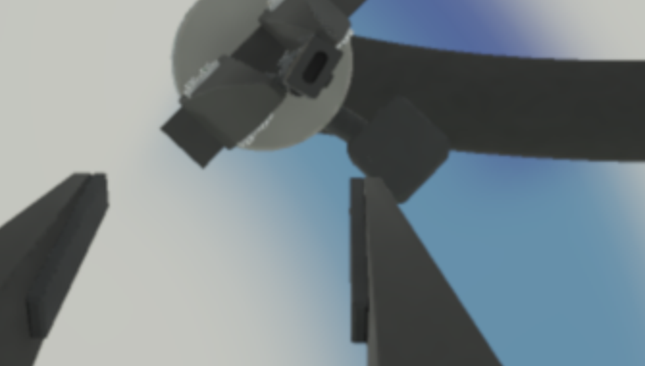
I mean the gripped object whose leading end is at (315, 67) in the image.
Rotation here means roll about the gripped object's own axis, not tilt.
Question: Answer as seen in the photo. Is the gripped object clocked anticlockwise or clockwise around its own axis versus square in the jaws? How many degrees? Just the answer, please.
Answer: Anticlockwise, 13 degrees
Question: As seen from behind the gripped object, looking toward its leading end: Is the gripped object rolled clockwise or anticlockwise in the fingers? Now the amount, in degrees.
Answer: Clockwise, 13 degrees
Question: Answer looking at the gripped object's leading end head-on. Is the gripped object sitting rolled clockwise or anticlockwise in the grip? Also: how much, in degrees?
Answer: Anticlockwise, 13 degrees
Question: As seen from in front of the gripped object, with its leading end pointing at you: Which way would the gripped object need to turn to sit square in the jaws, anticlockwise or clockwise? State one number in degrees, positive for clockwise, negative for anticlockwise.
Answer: +13
